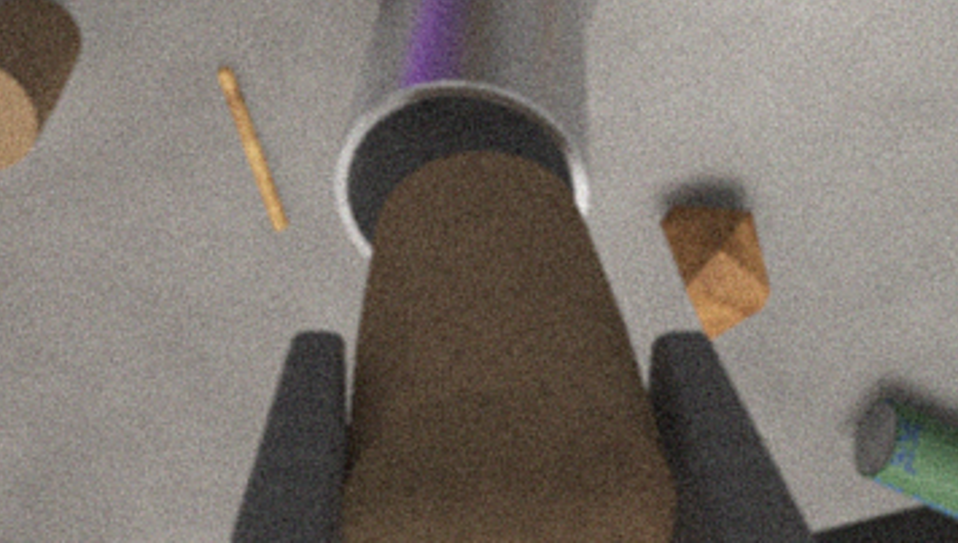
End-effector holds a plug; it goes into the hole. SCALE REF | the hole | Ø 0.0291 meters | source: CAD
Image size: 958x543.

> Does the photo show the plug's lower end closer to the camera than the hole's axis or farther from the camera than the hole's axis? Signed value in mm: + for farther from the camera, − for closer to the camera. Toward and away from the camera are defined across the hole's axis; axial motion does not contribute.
-2.9
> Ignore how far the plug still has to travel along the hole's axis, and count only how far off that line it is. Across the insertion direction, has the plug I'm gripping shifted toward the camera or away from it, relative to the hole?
It has shifted toward the camera.
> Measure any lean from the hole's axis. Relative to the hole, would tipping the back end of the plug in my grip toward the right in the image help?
No
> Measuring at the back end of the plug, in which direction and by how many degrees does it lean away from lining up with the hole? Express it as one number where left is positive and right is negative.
-7°
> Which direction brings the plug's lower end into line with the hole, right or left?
Left
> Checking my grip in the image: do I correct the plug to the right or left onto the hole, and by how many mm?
Left, 3.0 mm
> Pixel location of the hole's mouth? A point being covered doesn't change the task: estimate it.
(459,195)
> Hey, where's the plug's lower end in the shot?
(479,240)
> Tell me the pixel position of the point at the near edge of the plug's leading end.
(490,151)
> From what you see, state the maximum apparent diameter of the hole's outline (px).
231 px
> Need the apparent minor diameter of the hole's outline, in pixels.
192 px
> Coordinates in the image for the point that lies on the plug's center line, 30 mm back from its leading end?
(500,438)
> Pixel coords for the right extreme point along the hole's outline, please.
(575,211)
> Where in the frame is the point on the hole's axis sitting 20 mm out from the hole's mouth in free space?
(446,300)
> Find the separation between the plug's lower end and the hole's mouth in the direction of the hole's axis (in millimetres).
12.3 mm
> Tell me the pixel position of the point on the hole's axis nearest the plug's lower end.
(451,257)
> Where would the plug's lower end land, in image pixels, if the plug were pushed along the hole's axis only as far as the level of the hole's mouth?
(485,179)
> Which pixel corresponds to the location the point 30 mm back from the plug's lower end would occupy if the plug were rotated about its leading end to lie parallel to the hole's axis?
(460,433)
